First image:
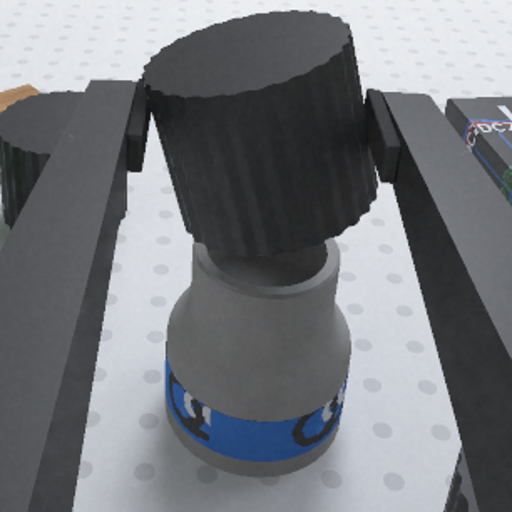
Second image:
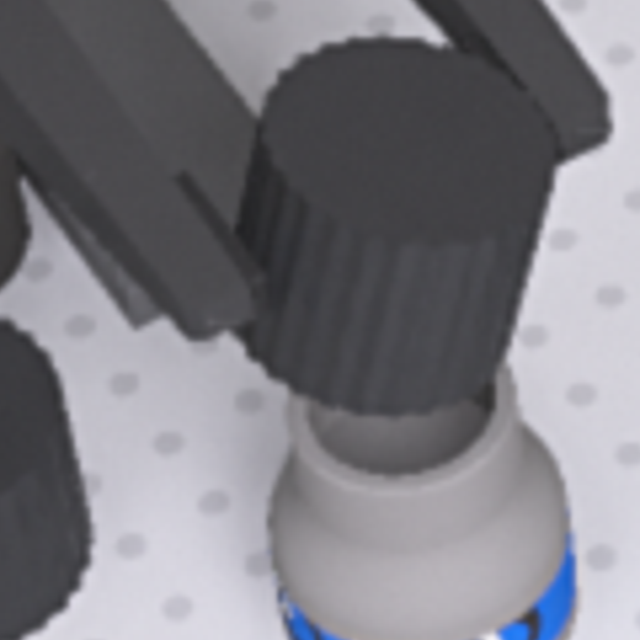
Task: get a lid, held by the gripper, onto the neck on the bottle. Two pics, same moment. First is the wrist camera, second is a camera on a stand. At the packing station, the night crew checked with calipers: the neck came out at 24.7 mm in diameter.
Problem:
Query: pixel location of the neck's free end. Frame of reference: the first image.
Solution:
(266, 246)
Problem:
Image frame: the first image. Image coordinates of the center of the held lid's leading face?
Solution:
(278, 197)
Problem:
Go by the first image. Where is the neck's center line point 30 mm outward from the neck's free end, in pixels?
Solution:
(281, 86)
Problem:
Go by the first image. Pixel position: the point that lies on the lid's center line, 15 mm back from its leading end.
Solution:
(258, 112)
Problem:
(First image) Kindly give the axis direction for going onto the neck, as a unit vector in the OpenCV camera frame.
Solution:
[-0.03, 0.88, 0.47]
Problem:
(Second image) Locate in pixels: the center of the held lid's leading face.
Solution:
(367, 310)
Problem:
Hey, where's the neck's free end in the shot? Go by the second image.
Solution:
(401, 401)
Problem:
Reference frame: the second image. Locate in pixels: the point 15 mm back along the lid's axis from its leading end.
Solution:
(392, 209)
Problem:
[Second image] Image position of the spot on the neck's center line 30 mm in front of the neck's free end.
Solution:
(374, 216)
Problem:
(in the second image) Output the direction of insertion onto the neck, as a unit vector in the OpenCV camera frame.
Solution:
[0.03, 0.66, 0.75]
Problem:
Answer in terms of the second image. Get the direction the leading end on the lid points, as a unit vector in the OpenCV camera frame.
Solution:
[-0.23, 0.71, 0.66]
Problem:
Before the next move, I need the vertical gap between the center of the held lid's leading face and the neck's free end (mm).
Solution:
12.2
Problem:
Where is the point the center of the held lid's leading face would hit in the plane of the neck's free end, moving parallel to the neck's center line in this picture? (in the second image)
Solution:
(379, 384)
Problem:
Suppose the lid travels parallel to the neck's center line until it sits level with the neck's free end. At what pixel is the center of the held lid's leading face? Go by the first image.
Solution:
(272, 259)
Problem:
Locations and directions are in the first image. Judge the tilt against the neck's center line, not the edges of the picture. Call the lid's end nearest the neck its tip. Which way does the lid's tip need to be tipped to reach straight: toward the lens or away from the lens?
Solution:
Away from the lens, by 2°.
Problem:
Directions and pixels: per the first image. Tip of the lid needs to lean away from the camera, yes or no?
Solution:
Yes
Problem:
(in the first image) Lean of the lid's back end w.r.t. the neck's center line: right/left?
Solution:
left
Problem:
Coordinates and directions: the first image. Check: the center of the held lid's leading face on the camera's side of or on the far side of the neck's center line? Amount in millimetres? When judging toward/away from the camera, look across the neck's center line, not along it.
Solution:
3.3 mm to the camera's side
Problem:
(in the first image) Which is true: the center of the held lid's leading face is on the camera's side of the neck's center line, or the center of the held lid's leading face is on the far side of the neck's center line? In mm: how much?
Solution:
3.3 mm to the camera's side
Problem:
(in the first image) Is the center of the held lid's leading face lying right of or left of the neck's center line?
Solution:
right
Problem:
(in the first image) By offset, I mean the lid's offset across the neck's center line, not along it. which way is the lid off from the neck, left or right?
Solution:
right
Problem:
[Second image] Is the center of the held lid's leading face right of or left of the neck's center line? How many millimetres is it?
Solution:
2.1 mm left
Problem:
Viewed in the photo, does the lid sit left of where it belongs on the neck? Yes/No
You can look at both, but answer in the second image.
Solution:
Yes
